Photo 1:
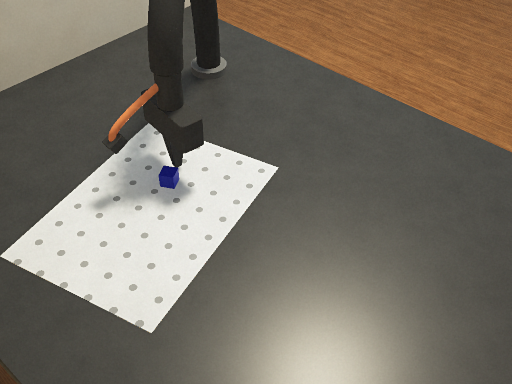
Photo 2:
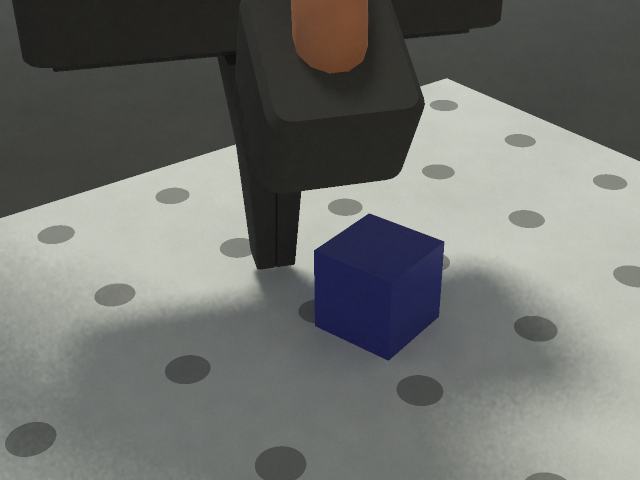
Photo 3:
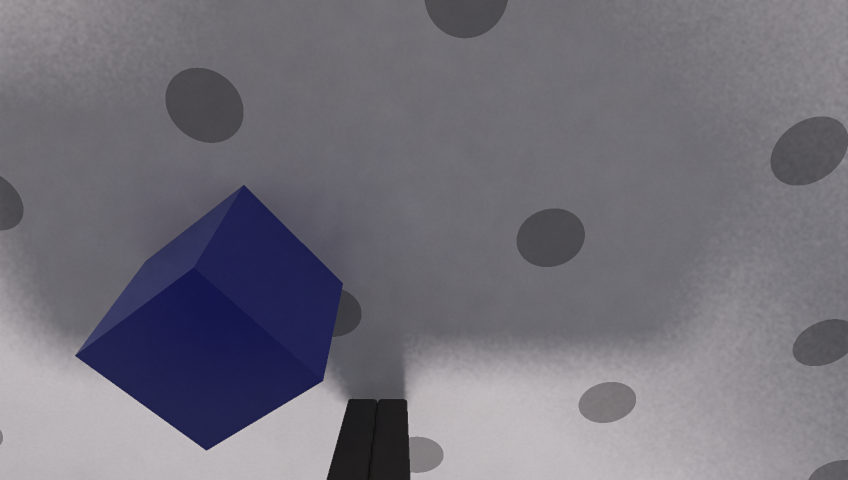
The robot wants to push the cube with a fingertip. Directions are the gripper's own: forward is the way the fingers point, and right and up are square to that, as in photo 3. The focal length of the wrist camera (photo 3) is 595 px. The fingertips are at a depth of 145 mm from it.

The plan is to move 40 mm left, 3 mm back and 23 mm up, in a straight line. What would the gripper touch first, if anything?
The cube

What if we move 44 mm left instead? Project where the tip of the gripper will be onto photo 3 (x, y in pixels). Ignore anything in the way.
(195, 414)

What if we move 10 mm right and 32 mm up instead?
(422, 310)
